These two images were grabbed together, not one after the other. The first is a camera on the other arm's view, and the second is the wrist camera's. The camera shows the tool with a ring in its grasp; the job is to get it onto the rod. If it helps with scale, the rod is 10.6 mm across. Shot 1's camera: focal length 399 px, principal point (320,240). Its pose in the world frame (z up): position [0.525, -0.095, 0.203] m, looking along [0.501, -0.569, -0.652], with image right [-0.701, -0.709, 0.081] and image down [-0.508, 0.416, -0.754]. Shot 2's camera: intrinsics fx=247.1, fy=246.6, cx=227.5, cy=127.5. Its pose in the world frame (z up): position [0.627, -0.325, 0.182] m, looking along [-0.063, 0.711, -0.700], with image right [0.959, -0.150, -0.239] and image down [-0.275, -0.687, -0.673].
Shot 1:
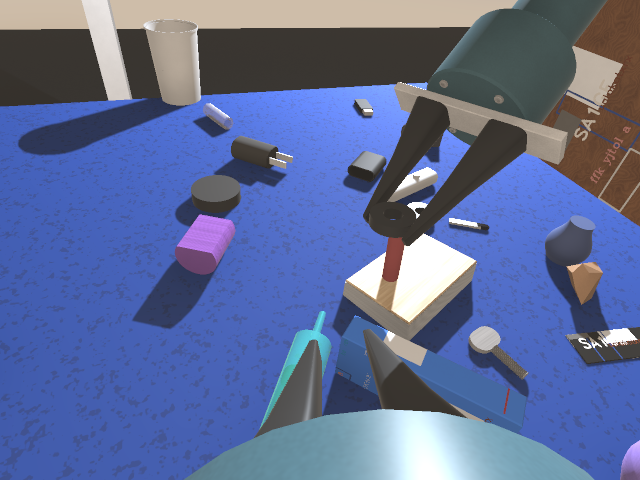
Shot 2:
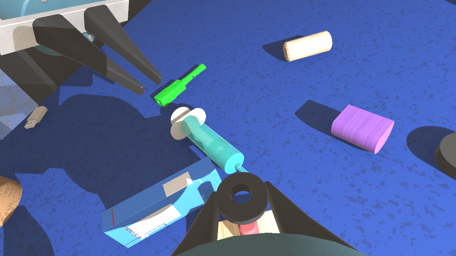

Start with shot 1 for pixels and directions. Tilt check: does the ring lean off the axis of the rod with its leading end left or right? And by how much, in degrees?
0.0°
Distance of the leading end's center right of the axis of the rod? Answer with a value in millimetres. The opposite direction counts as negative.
-4.7
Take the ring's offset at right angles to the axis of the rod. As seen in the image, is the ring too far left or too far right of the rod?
Too far left
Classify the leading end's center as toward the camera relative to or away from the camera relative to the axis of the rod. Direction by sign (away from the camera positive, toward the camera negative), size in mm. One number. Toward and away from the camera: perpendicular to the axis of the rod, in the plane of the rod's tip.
-7.0
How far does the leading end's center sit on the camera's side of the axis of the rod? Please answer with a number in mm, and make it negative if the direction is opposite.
7.0
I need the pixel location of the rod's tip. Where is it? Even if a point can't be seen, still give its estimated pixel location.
(398,232)
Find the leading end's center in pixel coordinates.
(391,224)
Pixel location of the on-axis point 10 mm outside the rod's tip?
(400,219)
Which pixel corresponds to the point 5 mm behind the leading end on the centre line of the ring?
(392,217)
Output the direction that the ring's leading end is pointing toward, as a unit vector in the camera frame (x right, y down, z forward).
[-0.03, 0.79, 0.61]
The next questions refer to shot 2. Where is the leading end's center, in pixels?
(242,200)
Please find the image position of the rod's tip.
(247,223)
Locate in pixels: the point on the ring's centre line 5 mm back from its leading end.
(241,195)
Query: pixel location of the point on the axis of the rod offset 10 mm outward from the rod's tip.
(245,215)
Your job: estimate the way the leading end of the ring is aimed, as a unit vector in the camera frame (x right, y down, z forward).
[0.17, 0.69, 0.70]
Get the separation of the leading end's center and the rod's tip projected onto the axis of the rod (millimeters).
10.0
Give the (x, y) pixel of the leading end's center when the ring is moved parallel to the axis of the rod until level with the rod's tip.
(245,209)
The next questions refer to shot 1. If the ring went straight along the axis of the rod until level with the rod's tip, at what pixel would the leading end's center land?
(389,238)
